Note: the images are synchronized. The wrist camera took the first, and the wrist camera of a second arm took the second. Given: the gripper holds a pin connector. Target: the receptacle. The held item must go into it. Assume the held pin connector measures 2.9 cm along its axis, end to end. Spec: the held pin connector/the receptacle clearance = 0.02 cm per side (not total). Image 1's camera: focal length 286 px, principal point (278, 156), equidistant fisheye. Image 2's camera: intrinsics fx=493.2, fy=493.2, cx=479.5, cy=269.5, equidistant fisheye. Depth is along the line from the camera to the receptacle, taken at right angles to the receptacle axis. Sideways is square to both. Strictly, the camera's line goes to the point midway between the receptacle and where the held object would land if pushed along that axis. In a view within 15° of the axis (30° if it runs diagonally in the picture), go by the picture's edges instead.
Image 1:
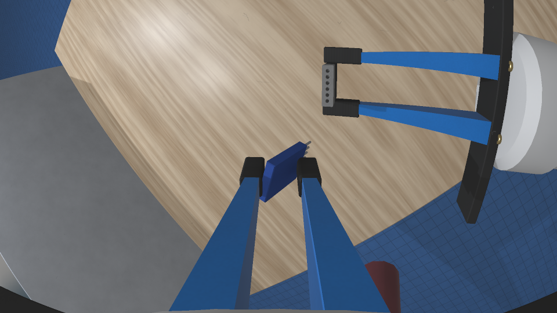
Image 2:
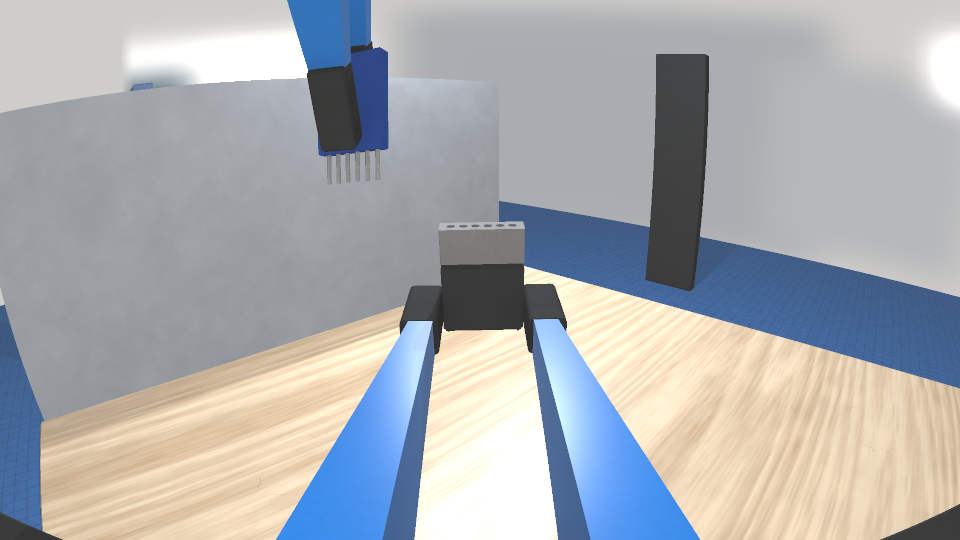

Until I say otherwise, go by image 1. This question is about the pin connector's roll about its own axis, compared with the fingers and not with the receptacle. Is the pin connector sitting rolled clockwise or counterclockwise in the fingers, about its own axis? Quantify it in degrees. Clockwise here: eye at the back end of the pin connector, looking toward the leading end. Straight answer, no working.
Clockwise, 16.0 deg
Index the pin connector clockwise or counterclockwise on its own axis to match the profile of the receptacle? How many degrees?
Counterclockwise, 18.2 deg
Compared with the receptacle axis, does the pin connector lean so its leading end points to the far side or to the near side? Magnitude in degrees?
Near side, 8.8 deg
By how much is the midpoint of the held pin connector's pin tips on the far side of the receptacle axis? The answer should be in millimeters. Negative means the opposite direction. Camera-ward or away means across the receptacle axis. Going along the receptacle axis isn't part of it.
28
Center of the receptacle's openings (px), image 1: (327, 86)
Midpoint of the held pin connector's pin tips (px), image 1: (305, 154)
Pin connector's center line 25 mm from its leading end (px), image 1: (272, 178)
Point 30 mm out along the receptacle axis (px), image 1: (318, 98)
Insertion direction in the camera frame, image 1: [0.26, -0.37, 0.89]
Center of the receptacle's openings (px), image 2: (481, 225)
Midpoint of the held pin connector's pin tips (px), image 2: (353, 182)
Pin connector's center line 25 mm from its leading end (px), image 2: (352, 72)
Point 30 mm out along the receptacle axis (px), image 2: (479, 77)
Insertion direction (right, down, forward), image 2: [0.02, 0.92, 0.40]
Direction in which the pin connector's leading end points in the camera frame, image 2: [0.03, 0.99, 0.10]
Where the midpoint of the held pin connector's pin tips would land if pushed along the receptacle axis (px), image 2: (356, 218)
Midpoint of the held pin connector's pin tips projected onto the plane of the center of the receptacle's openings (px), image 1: (309, 148)
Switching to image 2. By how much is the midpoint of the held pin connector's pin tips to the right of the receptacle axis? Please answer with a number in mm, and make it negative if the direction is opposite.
-27
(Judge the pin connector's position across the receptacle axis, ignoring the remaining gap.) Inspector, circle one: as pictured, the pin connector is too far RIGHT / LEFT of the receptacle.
Left
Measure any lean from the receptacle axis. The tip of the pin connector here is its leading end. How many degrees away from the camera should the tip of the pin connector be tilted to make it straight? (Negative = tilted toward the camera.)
17.8°
